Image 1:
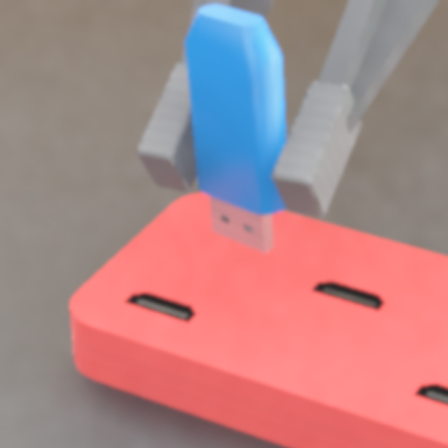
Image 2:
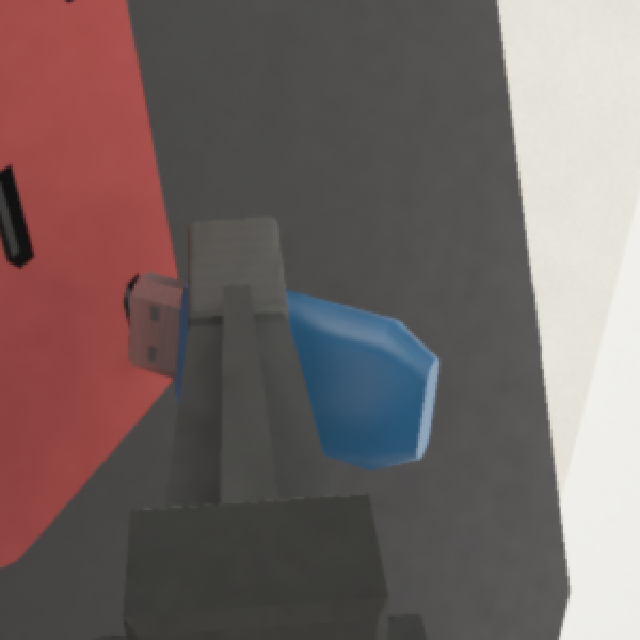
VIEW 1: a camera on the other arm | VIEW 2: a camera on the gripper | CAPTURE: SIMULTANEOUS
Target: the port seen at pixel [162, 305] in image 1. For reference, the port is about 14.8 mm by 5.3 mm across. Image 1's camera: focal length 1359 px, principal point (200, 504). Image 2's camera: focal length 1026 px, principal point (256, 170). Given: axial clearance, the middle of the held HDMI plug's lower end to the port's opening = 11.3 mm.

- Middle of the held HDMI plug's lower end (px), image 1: (246, 238)
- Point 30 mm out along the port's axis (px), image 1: (158, 168)
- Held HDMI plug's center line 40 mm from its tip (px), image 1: (232, 37)
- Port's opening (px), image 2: (137, 318)
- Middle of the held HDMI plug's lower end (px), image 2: (136, 320)
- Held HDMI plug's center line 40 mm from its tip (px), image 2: (397, 400)
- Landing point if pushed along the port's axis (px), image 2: (74, 307)
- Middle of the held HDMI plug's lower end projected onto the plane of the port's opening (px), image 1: (244, 287)

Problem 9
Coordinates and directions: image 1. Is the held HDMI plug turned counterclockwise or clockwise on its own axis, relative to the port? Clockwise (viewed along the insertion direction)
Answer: Clockwise

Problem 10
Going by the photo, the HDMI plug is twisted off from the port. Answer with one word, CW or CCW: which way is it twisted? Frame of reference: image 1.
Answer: CW

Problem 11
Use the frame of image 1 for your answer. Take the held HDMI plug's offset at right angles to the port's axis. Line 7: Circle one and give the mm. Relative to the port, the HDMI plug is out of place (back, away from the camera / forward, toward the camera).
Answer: Back, away from the camera, 6 mm

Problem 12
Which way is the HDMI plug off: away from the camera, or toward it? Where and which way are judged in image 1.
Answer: away

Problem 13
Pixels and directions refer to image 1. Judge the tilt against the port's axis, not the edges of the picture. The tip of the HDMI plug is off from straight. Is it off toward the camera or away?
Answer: toward

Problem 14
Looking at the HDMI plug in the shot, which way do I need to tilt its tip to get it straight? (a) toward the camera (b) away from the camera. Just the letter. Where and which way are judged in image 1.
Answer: b

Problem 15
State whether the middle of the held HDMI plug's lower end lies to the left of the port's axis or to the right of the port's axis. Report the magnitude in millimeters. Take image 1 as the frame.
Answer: Right, 16 mm
